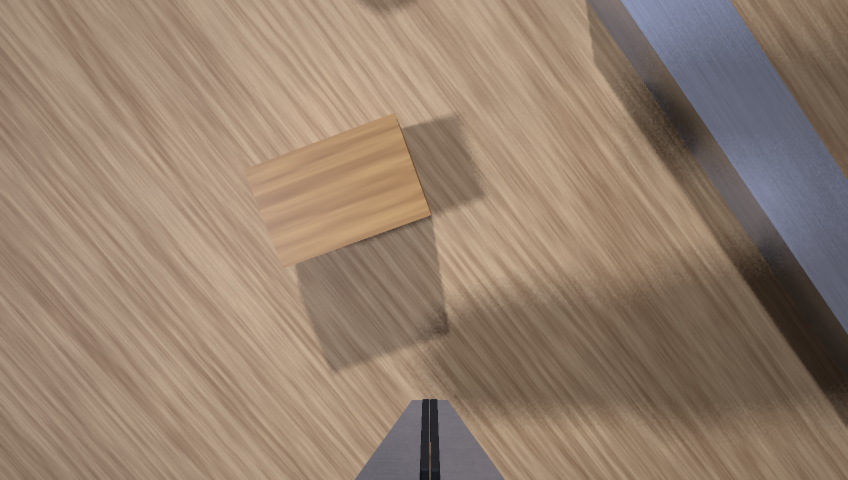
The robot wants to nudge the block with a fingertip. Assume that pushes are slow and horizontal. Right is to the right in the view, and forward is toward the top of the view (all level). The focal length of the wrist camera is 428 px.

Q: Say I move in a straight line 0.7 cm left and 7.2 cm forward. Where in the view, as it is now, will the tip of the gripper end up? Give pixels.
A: (405, 185)

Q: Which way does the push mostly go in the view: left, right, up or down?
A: up

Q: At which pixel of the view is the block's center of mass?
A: (347, 192)

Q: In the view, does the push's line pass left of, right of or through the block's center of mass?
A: Right of it

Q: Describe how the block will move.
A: It slides, and turns counterclockwise by about 35° (seen from above).
